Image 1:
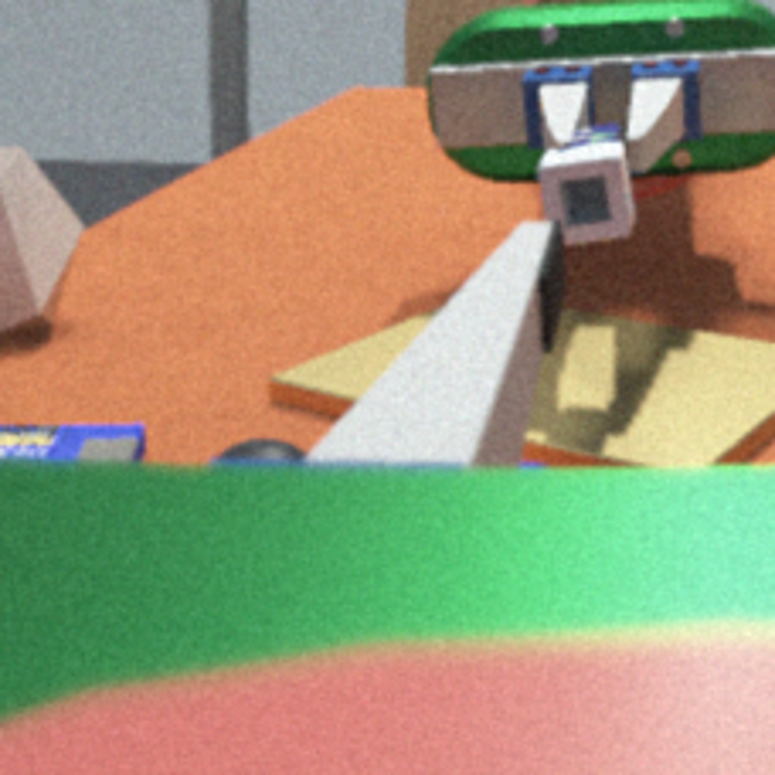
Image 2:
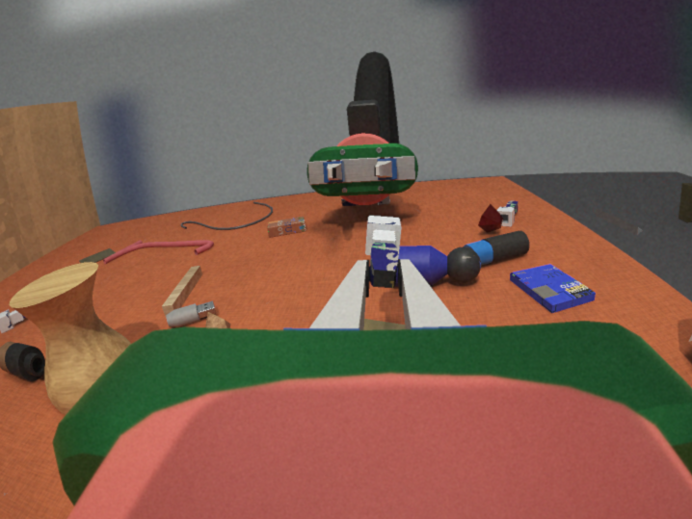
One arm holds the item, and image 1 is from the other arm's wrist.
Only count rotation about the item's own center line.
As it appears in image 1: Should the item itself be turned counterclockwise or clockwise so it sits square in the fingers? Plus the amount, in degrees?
Clockwise, 5 deg

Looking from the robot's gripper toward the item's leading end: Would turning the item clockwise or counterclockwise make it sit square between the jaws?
Counterclockwise
